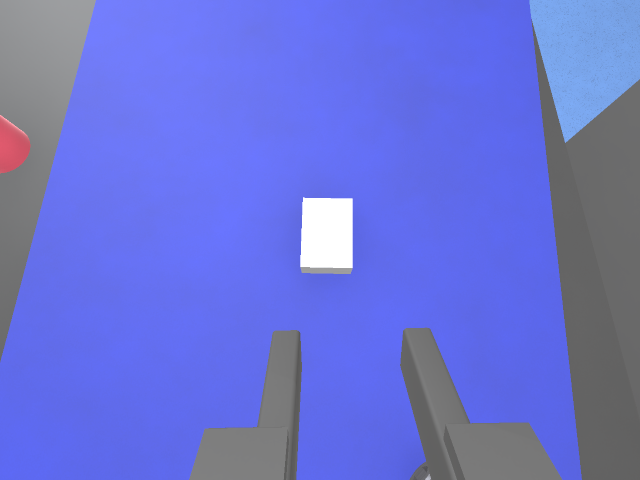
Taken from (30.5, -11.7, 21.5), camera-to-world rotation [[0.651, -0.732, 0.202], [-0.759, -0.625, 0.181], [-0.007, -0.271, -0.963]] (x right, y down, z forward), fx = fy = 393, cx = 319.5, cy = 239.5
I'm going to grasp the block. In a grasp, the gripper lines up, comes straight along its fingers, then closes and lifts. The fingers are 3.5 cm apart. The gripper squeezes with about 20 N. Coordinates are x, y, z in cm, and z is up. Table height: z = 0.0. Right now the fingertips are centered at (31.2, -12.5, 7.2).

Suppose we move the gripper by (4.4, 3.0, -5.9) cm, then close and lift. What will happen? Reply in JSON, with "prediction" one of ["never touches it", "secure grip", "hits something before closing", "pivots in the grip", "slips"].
{"prediction": "hits something before closing"}
